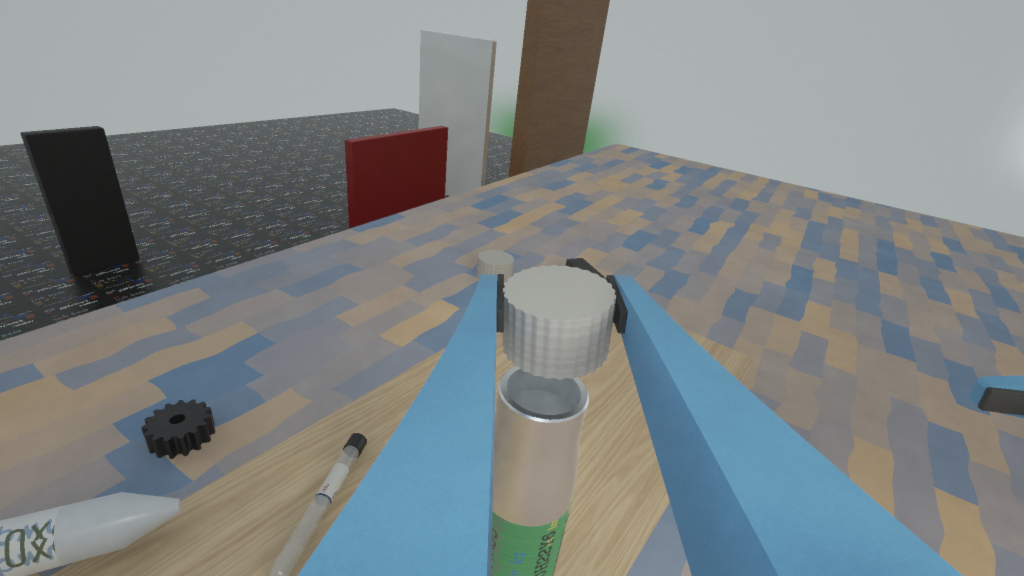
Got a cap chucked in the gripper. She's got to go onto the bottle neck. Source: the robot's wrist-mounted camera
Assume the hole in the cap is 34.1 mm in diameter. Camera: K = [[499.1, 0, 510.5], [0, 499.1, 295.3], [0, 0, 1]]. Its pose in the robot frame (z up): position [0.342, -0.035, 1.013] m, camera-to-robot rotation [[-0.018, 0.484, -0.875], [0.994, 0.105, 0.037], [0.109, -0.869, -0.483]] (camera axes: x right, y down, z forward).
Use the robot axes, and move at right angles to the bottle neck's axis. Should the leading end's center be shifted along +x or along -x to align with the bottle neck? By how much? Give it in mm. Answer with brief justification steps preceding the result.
Move right ≈ -1.2 mm, along [0.16, 0.99, 0.00]
Move farther from the camera ≈ -6.7 mm, along [-0.99, 0.16, 0.00]
x: -1.2 × 0.16 + -6.7 × -0.99 = 6.4 mm
=> 6.4 mm +x
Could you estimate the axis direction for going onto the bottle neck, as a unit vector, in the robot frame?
[0.00, 0.00, -1.00]
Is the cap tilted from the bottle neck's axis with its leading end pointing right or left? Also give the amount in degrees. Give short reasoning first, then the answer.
Leading end at (555, 345)
20 mm back along its center line: (558, 297)
If it were straight, that would be at (564, 297)
The difference has a component of 5.4 px left
At about 2.95 px/mm, that's 5.4 / 2.95 = 1.8 mm
Its back end leans asin(1.8 / 20) = 5° that way, so its leading end points right
=> 5 deg right
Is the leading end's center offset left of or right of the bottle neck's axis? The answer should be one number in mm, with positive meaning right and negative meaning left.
1.2
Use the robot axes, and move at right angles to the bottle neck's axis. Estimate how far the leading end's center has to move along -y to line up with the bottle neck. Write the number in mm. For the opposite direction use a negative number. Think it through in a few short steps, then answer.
Move right ≈ -1.2 mm, along [0.16, 0.99, 0.00]
Move farther from the camera ≈ -6.7 mm, along [-0.99, 0.16, 0.00]
y: -1.2 × 0.99 + -6.7 × 0.16 = -2.3 mm
=> 2.3
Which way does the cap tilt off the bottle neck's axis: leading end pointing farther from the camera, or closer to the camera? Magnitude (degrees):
2 deg farther
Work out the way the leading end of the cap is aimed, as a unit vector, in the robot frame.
[-0.02, 0.09, -1.00]
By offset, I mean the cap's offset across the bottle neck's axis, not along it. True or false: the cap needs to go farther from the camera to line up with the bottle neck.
False
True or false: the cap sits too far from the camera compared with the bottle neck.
True
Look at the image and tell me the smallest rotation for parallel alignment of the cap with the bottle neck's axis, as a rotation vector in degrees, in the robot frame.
[-5, -1, 0]
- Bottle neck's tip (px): (543, 388)
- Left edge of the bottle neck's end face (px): (501, 380)
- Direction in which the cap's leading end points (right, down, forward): [-0.01, 0.87, 0.50]
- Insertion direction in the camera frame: [-0.11, 0.87, 0.48]
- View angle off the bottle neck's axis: 51 deg
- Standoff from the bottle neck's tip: 14.9 mm
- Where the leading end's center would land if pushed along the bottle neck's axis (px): (549, 378)
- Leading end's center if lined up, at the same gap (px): (549, 355)
